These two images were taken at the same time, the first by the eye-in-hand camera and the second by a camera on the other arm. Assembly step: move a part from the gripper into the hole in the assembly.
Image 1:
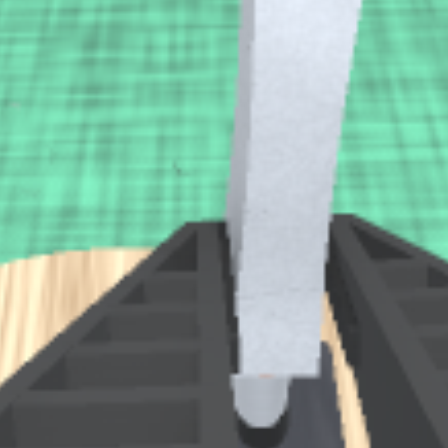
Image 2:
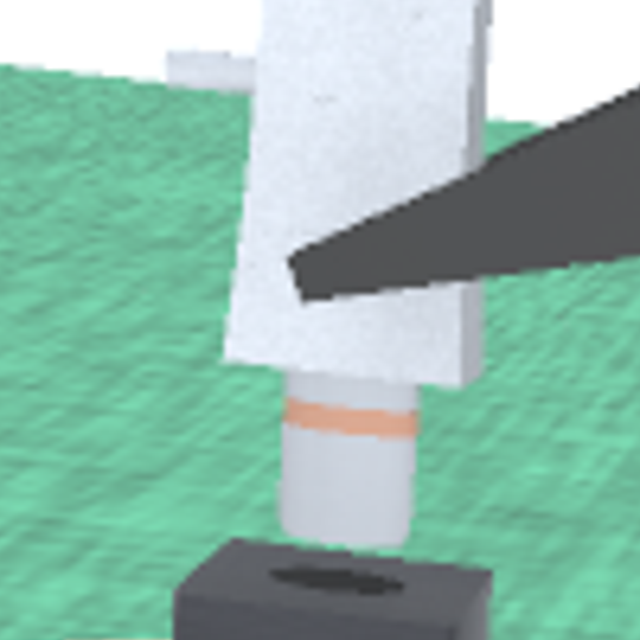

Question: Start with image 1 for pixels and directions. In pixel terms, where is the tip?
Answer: (258,396)
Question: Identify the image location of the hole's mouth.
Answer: (260,414)
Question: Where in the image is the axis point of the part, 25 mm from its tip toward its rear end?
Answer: (272,248)
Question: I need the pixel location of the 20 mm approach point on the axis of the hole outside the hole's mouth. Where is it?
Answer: (260,303)
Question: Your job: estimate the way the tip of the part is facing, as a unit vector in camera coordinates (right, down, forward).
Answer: [-0.01, 0.81, 0.58]
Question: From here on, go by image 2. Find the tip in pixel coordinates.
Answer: (343,538)
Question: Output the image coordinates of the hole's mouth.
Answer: (337,580)
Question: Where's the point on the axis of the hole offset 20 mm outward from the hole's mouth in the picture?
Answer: (348,361)
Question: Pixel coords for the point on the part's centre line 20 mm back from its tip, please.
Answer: (357,313)
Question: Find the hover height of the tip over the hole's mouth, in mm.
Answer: 4.1
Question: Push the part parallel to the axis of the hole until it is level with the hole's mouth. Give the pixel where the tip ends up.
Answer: (341,582)
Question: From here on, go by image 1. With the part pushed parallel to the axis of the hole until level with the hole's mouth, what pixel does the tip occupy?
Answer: (258,417)
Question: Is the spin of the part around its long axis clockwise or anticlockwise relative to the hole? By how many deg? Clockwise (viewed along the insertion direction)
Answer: 0°
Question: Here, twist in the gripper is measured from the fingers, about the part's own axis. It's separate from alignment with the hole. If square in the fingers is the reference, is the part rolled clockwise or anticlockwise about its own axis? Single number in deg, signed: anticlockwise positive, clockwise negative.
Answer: 0
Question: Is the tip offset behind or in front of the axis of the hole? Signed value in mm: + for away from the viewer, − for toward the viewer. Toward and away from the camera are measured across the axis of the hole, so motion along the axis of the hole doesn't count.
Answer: -0.4
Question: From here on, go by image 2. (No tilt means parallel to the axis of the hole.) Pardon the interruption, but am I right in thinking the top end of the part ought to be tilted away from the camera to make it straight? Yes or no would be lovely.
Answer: No
